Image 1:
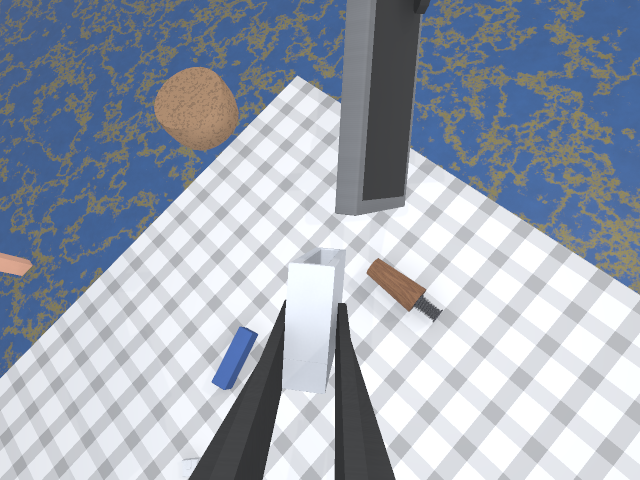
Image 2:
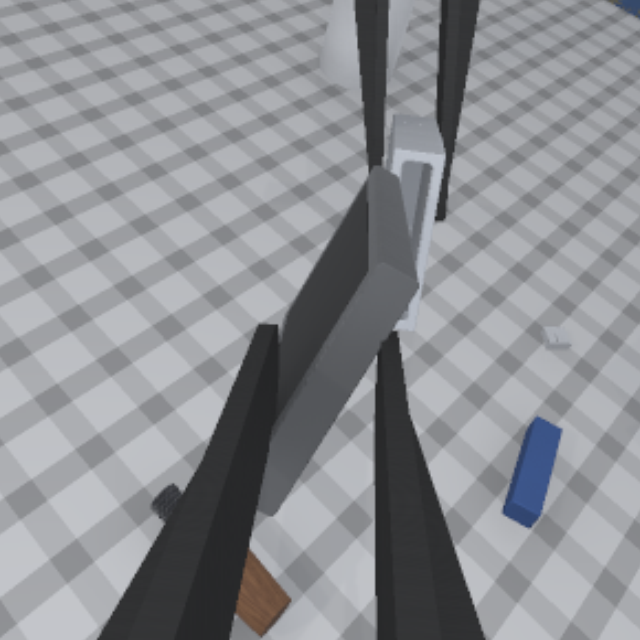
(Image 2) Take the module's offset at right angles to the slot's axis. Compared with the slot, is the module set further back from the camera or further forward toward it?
Further forward
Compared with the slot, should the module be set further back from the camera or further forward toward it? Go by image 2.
Further back
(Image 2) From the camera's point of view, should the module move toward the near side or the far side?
Toward the far side.
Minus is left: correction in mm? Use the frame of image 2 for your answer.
20.0 mm
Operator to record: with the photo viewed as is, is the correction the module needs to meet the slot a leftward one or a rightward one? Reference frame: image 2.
Rightward
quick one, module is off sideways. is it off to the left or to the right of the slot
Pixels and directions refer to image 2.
to the left
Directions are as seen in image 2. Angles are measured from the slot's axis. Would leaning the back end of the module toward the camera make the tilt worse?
Yes
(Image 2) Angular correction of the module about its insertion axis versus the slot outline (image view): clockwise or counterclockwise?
counterclockwise
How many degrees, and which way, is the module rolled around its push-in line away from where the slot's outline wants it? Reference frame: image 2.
22° clockwise.
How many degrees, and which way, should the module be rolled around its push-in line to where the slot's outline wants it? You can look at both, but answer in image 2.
22° counterclockwise.
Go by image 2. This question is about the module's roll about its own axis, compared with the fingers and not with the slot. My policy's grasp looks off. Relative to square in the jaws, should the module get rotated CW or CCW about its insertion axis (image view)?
CCW
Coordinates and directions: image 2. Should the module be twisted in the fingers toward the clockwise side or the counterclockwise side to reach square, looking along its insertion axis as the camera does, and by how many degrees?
the counterclockwise side, 27 degrees
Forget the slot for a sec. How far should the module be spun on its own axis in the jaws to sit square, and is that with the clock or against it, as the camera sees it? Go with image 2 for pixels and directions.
27 degrees against the clock
